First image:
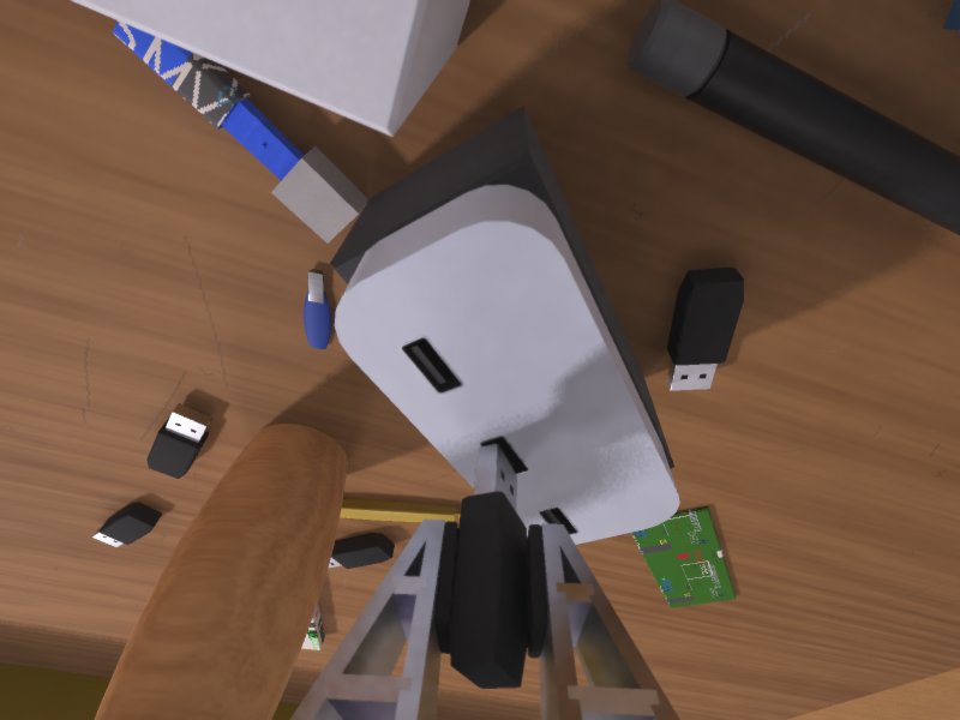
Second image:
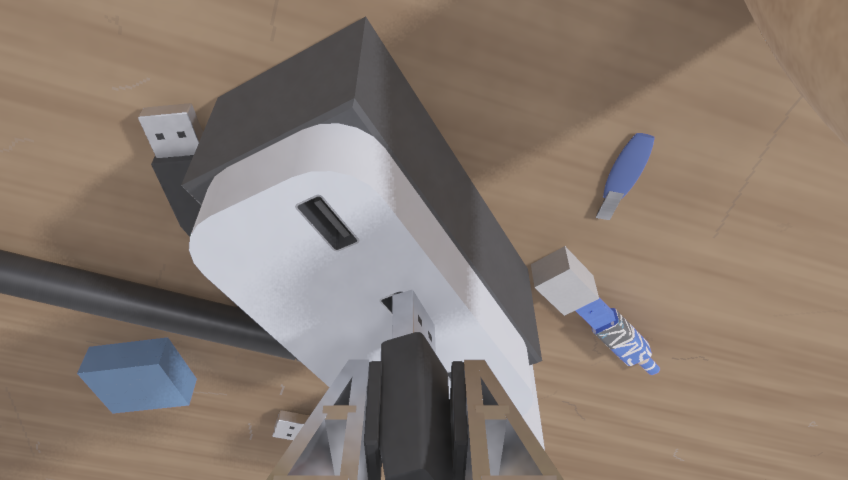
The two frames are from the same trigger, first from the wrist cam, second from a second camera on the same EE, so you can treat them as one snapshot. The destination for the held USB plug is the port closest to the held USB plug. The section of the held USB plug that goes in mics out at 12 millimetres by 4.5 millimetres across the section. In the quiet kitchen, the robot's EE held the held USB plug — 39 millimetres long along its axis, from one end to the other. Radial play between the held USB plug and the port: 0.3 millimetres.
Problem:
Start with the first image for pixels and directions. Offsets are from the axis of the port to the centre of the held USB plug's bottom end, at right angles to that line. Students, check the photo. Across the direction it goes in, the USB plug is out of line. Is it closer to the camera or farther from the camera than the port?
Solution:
Farther

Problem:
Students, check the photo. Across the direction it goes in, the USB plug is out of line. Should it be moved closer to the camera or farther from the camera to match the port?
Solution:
Closer

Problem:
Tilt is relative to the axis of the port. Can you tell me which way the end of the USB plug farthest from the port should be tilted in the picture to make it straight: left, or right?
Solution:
Right

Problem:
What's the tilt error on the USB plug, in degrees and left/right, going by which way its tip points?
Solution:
2° right

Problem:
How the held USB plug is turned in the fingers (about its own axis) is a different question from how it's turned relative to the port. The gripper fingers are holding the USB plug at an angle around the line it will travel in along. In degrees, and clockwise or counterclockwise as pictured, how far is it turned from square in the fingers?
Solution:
22 degrees, counterclockwise

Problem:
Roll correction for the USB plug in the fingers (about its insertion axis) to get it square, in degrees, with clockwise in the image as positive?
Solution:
22°

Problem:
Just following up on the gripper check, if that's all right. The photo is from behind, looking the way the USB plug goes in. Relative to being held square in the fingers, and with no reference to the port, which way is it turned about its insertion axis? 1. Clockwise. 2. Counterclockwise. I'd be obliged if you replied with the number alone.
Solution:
2

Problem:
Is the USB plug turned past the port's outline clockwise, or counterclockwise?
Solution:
clockwise

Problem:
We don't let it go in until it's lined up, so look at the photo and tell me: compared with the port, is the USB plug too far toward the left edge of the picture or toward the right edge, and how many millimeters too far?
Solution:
Toward the left edge, 1.6 mm

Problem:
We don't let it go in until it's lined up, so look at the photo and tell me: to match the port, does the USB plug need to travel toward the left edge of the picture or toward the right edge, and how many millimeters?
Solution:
Toward the right edge, 1.6 mm
